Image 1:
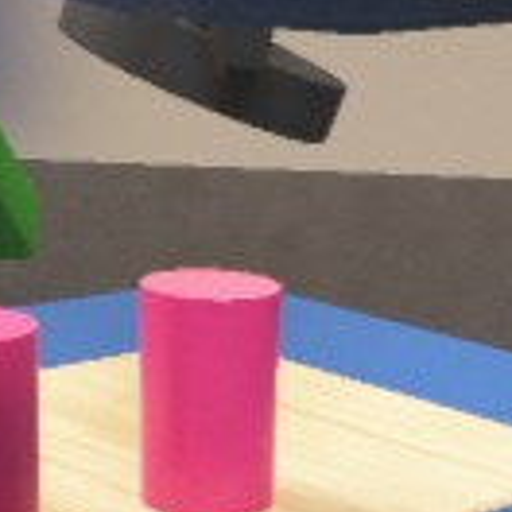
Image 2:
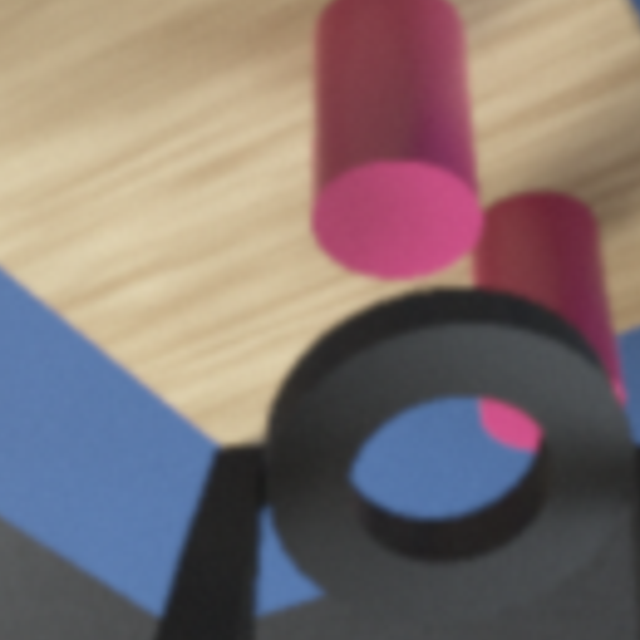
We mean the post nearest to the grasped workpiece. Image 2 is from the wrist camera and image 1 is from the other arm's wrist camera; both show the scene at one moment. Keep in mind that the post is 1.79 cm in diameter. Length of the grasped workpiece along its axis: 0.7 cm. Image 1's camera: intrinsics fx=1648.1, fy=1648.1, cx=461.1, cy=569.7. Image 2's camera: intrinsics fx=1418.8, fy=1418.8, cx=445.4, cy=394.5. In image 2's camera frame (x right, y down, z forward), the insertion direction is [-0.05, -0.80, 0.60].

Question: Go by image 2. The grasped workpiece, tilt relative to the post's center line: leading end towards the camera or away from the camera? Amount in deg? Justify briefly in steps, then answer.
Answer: If it were straight, the grasped workpiece would be seen about 55° from end-on
It's seen about 37° from end-on
Its rear end leans 55 - 37 = 18° towards the camera, so its leading end points away from the camera
=> 18 degrees away
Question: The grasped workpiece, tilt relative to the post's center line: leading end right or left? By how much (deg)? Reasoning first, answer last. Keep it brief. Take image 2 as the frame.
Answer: Leading end at (441, 438)
10 mm back along its center line: (458, 503)
If it were straight, that would be at (446, 528)
The difference has a component of 12.4 px right
At about 11.06 px/mm, that's 12.4 / 11.06 = 1.1 mm
Its rear end leans asin(1.1 / 10) = 6° that way, so its leading end points left
=> 6 degrees left
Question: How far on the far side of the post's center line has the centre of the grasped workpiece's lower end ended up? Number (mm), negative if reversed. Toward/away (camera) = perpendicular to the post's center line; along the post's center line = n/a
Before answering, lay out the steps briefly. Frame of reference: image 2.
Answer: Image 2: leading end at (441, 438), post at (396, 223)
Image 1: leading end at (194, 84), post at (211, 284)
Let g be the gap along the axis, d the offset away from image 2's camera, and s the offset to the right in image 2
s ≈ 3.5 mm
In image 2 it looks 20.5 mm out along the axis: 0.72 g + 0.69 d - 0.01 s = 20.5
In image 1 it looks 23.5 mm out along the axis: 0.98 g - 0.06 d - 0.2 s = 23.5
Solving: g = 24.9 mm, d = 3.8 mm
=> +3.8
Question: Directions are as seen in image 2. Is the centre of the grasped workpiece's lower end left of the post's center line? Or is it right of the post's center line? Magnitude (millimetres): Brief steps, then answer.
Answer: Leading end at (441, 438), post at (396, 223)
Gap along the axis ≈ 25.0 mm
Pushed straight on, it lands at (431, 245)
Its miss has a component of 33.9 px right
Scale that way ≈ 9.54 px/mm
Offset = 33.9 / 9.54 = 3.6 mm
=> 3.6 mm right
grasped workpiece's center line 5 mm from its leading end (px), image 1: (209, 44)
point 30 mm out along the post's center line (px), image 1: (215, 39)
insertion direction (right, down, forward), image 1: [-0.07, 0.93, 0.36]
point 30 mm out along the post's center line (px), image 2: (404, 463)
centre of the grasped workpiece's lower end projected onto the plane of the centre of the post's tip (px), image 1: (191, 290)
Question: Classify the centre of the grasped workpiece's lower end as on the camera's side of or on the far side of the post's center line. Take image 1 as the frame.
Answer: camera's side
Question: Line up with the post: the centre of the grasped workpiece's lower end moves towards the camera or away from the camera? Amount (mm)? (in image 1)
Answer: 4.3 mm away
